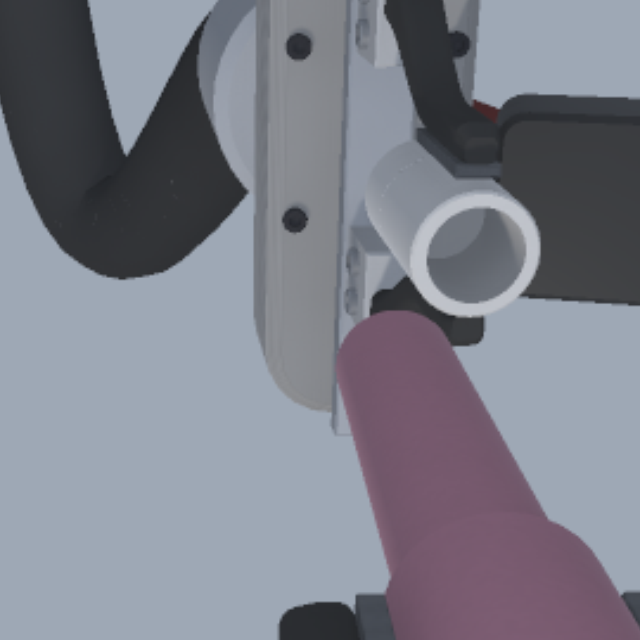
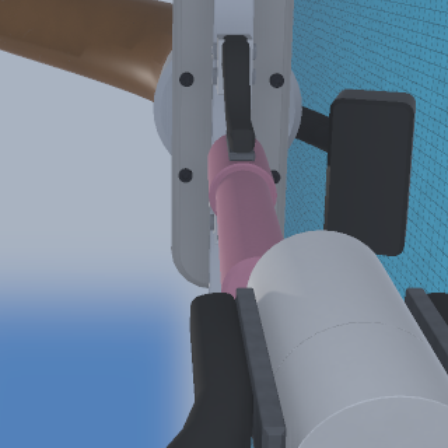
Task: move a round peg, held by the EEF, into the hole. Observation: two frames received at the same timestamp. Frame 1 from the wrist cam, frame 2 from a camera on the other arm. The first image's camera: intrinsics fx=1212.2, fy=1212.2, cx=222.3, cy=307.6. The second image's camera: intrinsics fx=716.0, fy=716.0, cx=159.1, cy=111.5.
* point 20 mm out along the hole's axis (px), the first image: [523, 308]
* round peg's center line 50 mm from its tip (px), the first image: [487, 593]
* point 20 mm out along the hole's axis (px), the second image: [289, 224]
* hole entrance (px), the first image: [476, 256]

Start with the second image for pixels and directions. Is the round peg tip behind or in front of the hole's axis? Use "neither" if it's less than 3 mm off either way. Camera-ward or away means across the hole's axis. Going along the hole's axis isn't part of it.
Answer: behind

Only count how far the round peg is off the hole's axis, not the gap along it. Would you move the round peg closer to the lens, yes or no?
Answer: Yes
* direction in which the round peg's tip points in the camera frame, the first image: [-0.01, -0.30, 0.95]

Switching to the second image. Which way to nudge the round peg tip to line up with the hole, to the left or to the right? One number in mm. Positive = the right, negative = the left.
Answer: +8

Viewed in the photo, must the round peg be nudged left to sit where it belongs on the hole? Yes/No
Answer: No
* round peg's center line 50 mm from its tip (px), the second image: [243, 199]
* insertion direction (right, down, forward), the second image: [0.00, 0.30, -0.96]
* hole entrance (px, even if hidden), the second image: [316, 292]
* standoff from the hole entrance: 29 mm
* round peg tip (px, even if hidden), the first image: [393, 363]

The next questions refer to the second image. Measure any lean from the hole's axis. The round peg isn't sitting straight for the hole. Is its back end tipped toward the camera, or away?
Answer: Away

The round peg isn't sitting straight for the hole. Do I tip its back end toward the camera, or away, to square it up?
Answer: Toward
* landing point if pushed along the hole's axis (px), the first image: [346, 279]
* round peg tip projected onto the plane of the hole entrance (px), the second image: [287, 407]
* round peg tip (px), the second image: [259, 294]

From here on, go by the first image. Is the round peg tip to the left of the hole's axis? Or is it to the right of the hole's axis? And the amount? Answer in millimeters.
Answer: left, 18 mm

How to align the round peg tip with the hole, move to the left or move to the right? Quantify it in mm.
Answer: right, 18 mm
